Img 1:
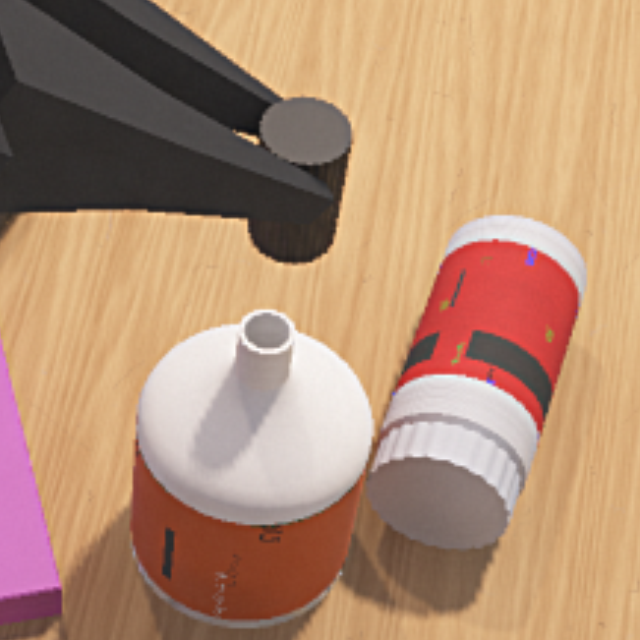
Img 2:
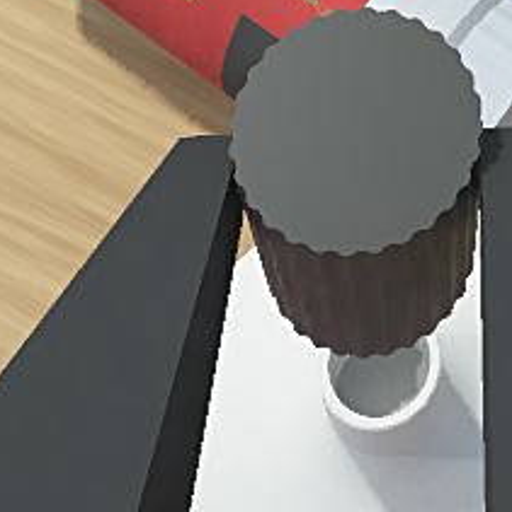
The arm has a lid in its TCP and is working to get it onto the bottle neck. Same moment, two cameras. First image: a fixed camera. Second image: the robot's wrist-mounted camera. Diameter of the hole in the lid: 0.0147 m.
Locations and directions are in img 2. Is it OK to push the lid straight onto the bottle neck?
No. Shift the lid 2.2 mm down in the image. Then push it straight on.
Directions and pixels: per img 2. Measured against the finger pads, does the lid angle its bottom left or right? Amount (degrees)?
0 degrees
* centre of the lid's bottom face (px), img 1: [291, 230]
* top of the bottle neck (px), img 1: [267, 331]
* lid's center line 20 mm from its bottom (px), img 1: [300, 168]
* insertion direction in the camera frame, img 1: [-0.04, 0.53, 0.85]
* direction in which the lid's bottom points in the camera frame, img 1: [-0.05, 0.52, 0.85]
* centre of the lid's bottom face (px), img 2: [371, 245]
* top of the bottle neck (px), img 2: [379, 361]
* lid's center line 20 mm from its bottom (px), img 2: [363, 174]
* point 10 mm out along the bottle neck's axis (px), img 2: [375, 338]
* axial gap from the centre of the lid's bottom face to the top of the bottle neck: 35.2 mm
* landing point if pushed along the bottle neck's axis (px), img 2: [385, 339]
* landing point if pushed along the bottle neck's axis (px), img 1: [276, 331]
